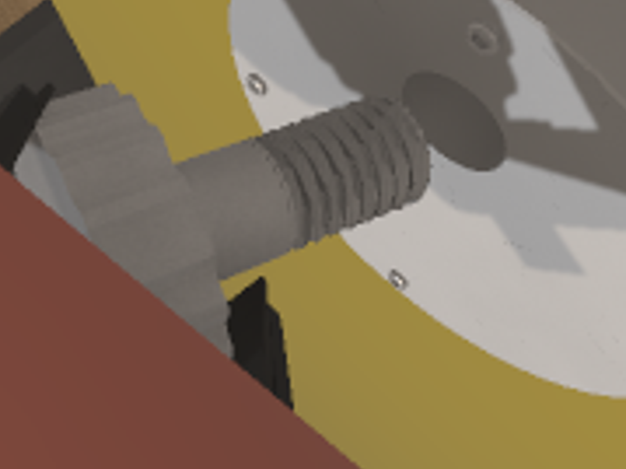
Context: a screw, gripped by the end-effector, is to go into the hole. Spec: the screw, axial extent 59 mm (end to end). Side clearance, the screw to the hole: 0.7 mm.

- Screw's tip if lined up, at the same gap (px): (417, 157)
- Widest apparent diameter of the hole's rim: 127 px
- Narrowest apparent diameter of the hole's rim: 67 px
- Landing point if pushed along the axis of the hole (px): (430, 114)
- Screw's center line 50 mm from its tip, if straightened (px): (183, 355)
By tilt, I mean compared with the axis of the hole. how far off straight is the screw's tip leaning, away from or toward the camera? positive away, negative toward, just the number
+9°
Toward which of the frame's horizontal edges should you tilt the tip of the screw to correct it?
Toward the top edge
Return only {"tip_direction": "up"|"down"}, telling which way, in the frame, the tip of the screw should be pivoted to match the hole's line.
{"tip_direction": "up"}
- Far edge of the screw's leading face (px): (373, 167)
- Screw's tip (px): (395, 147)
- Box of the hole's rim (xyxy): [402, 71, 506, 171]
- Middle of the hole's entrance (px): (452, 123)
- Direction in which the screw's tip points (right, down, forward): [0.87, -0.33, 0.36]
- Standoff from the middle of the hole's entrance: 9.1 mm
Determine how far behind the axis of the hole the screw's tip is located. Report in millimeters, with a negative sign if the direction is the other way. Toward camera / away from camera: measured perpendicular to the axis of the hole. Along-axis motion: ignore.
3.0
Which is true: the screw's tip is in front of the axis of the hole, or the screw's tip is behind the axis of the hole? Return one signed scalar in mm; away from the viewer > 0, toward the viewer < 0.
3.0
